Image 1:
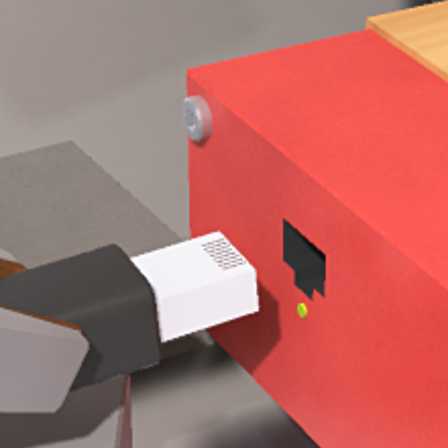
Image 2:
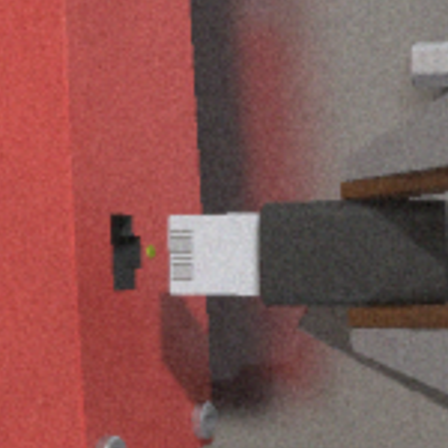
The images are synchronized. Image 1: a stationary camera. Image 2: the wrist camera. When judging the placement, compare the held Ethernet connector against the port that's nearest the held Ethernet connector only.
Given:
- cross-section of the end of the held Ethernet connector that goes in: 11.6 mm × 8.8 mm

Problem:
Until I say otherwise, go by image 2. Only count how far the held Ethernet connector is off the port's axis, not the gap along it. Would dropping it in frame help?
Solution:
No
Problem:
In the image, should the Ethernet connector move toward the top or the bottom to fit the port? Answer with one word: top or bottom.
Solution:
top
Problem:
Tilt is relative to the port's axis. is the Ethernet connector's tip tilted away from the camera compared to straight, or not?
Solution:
no
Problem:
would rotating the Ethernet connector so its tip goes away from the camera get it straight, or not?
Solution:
yes
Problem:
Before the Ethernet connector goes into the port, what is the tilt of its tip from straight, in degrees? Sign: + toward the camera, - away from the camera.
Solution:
+5°
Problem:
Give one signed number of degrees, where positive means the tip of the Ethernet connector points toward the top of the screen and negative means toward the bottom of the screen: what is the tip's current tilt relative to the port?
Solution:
3
